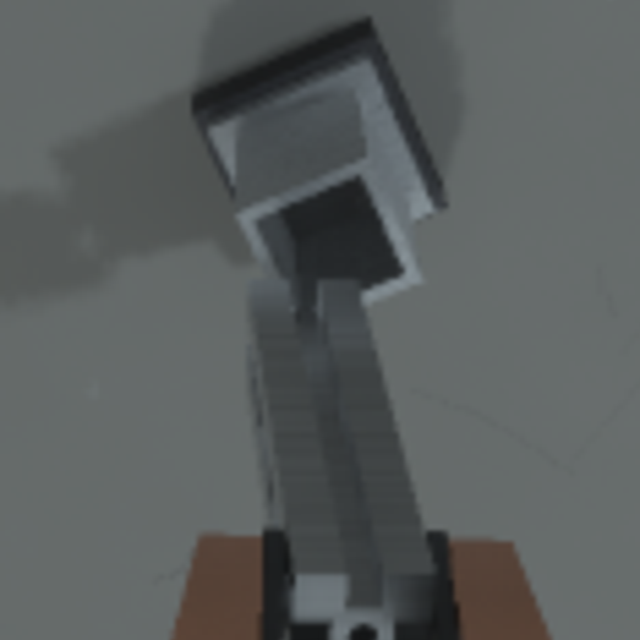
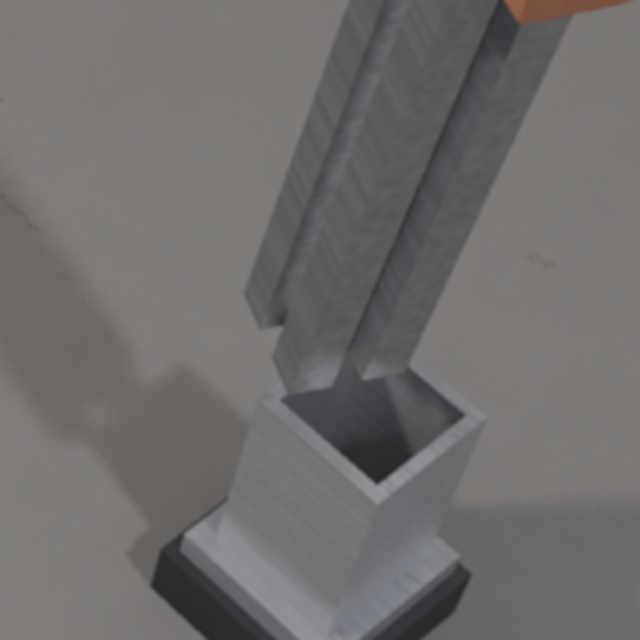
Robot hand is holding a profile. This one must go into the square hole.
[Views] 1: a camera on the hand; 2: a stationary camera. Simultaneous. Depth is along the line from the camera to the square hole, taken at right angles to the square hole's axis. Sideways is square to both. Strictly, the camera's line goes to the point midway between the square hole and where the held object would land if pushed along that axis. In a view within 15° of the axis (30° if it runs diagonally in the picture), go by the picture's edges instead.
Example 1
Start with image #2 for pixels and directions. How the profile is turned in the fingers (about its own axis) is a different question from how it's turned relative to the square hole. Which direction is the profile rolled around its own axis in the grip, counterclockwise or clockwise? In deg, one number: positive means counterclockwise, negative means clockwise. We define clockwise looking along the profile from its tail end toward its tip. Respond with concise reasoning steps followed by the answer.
Across its tip, its midline runs from (265, 343) to (381, 320)
Square in the fingers, that would run from (265, 343) to (381, 320)
So it's rolled about 0°
Answer: 0

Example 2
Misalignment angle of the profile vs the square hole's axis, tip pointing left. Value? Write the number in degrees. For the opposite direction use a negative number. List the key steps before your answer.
Tip at (323, 332)
30 mm back along its center line: (425, 86)
If it were straight, that would be at (408, 73)
The difference has a component of 20.6 px right
At about 14.53 px/mm, that's 20.6 / 14.53 = 1.4 mm
Its tail end leans asin(1.4 / 30) = 3° that way, so its tip points left
Answer: 3

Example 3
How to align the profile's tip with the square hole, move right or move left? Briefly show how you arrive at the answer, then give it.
Tip at (323, 332), square hole at (372, 407)
Gap along the axis ≈ 8.3 mm
Pushed straight in, it lands at (304, 392)
Its miss has a component of 70.0 px left
Scale that way ≈ 12.39 px/mm
Offset = 70.0 / 12.39 = 5.6 mm
Answer: Right

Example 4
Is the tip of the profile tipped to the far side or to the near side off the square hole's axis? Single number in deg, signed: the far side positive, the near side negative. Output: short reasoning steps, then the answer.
If it were straight, the profile would be seen about 39° from end-on
It's seen about 38° from end-on
Its tail end leans 39 - 38 = 1° to the near side, so its tip points to the far side
Answer: 1

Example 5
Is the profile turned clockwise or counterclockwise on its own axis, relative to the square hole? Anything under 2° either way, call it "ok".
Clockwise

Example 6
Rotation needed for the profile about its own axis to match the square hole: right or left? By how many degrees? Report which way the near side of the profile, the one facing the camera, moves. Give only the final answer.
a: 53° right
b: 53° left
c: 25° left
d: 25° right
d
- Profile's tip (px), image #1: (301, 331)
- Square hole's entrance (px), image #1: (330, 247)
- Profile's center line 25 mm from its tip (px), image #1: (323, 443)
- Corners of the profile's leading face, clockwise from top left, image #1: (247, 279), (357, 279), (353, 381), (245, 382)
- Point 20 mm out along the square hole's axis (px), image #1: (338, 331)
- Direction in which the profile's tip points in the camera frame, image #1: [-0.05, -0.47, 0.88]
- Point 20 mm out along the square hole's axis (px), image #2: (429, 254)
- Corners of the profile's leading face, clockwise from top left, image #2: (243, 293), (358, 271), (405, 371), (288, 395)
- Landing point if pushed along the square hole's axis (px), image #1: (298, 296)
